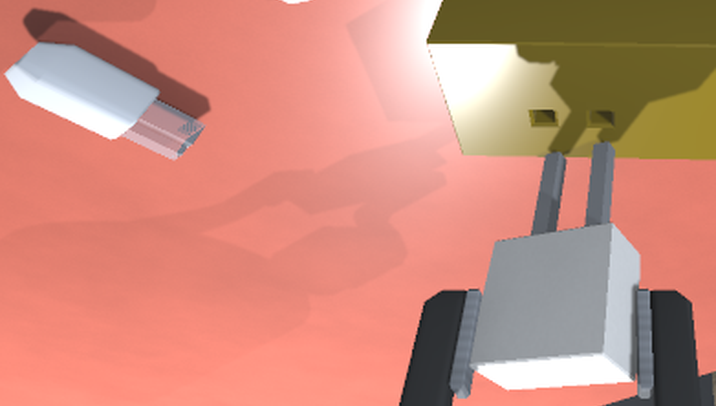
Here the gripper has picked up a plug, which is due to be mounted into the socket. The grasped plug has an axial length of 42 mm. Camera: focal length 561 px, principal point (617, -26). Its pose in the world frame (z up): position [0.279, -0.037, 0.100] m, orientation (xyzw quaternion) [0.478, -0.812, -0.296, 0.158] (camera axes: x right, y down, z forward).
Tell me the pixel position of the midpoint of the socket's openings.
(572, 119)
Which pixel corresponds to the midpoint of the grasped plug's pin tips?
(579, 152)
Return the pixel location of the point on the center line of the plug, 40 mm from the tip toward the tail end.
(552, 362)
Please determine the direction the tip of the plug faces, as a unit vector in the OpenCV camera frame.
[0.06, -0.63, 0.77]
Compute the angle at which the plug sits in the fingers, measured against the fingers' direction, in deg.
4°
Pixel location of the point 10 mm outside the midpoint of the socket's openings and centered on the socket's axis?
(567, 161)
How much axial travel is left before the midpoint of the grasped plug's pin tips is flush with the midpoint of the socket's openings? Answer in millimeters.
1.2 mm
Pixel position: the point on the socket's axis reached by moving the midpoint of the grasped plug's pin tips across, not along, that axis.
(571, 123)
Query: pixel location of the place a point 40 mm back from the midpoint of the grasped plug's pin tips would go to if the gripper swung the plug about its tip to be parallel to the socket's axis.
(561, 362)
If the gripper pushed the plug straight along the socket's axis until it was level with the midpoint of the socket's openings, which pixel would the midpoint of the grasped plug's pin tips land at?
(580, 147)
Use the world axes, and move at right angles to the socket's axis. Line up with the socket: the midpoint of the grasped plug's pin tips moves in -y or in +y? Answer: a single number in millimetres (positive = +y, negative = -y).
-4.0
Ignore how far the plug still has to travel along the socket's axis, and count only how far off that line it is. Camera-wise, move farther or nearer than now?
Nearer
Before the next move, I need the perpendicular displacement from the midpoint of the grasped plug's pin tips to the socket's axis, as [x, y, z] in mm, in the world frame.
[9.7, -4.0, 0.0]
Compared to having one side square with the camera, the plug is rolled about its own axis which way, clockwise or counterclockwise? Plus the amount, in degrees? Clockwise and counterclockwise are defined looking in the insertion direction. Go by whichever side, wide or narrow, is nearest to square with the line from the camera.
Counterclockwise, 31°
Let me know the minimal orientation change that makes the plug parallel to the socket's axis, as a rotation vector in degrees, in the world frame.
[2, -1, 0]
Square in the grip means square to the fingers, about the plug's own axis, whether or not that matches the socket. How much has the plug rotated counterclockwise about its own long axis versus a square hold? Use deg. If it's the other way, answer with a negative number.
24
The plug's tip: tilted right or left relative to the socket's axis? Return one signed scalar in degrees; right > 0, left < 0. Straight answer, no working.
2
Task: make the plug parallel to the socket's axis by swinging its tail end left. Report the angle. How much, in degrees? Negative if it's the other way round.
-2
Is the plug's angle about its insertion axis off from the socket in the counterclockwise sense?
Yes.
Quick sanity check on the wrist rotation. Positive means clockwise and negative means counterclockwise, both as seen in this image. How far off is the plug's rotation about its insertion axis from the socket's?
-24°
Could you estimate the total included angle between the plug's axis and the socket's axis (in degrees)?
2°
